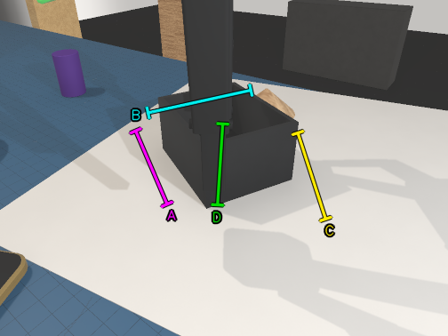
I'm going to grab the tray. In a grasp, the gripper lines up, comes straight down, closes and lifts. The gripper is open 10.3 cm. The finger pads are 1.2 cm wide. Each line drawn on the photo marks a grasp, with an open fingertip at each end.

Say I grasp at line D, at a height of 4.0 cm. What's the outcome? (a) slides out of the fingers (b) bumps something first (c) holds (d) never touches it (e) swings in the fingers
c
